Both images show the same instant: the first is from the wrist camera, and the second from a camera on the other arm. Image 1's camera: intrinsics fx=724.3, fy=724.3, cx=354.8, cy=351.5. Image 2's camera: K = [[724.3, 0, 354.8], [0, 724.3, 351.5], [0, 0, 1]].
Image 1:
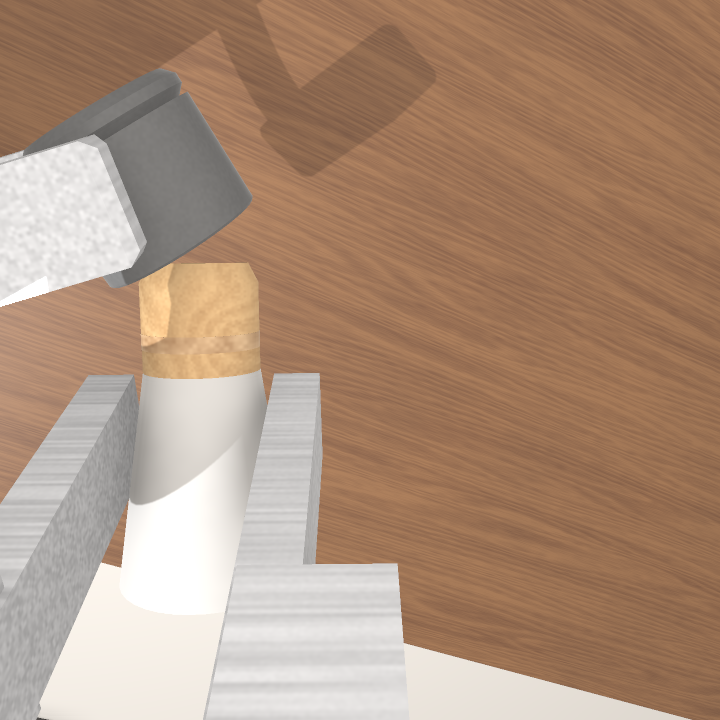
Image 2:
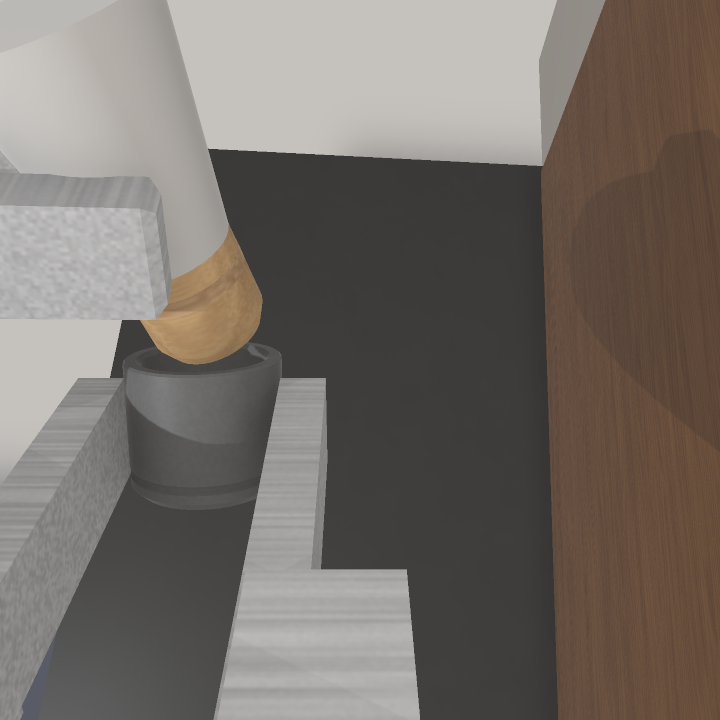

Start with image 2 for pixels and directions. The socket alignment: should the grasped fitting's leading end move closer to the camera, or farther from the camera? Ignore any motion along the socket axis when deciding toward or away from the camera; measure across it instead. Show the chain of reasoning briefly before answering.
Image 2: tip at [215, 330], socket at [203, 356]
Image 1: tip at [198, 263], socket at [182, 241]
Let g be the gap along the axis, d the offset away from image 2's camera, and s the offset to the right in image 2
s ≈ 2.2 mm
In image 2 it looks 4.5 mm out along the axis: 0.98 g + 0.22 d = 4.5
In image 1 it looks 0.2 mm across the axis (right is positive): 0.89 d + 0.45 s = 0.2
Solving: g = 4.8 mm, d = -0.9 mm
So: Farther

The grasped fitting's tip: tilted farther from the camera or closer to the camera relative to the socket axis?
Farther

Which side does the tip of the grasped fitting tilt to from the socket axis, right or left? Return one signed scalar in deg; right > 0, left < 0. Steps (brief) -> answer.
Tip at [215, 330]
50 mm back along its center line: [65, 54]
If it were straight, that would be at [202, 26]
The difference has a component of 127.1 px left
At about 7.07 px/mm, that's 127.1 / 7.07 = 18.0 mm
Its rear end leans asin(18.0 / 50) = 21° that way, so its tip points right
So: +21
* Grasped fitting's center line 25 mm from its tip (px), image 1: [203, 405]
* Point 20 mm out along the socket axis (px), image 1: [248, 337]
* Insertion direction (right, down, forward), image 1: [-0.49, -0.79, -0.37]
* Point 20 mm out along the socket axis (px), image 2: [198, 243]
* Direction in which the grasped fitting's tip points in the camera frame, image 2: [0.27, 0.71, 0.65]
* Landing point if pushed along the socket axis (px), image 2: [216, 356]
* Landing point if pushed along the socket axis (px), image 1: [182, 239]

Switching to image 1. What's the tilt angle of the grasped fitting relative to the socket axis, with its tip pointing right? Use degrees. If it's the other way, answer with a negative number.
+32

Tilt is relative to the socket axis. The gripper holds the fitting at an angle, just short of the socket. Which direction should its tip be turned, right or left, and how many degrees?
Left, 32 degrees
